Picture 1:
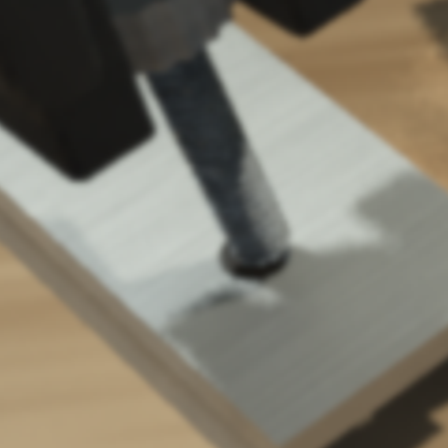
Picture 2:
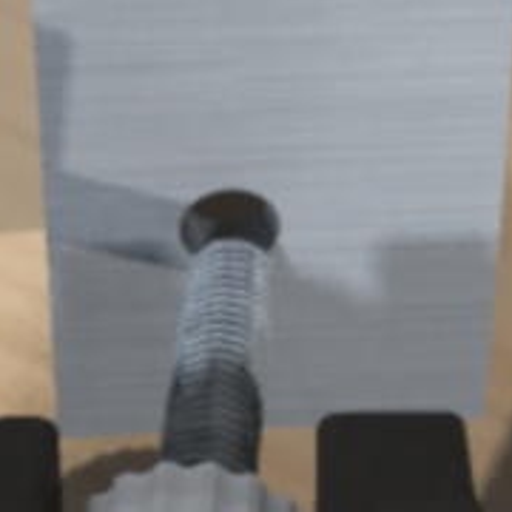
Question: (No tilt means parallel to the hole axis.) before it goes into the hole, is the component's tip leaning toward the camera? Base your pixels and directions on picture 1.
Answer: yes
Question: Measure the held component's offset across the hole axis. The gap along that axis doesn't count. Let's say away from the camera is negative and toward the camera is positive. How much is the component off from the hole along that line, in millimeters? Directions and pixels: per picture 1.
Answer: +1.3 mm
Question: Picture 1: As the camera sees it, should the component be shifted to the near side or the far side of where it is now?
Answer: the far side
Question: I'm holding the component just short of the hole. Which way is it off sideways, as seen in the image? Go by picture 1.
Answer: Right.
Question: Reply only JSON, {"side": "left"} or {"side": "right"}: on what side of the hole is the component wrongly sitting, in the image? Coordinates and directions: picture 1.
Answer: {"side": "right"}
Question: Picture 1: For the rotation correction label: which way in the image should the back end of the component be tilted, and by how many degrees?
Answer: Right, 10°
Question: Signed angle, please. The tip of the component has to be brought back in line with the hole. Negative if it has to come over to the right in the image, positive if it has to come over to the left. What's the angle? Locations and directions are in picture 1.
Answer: 10°
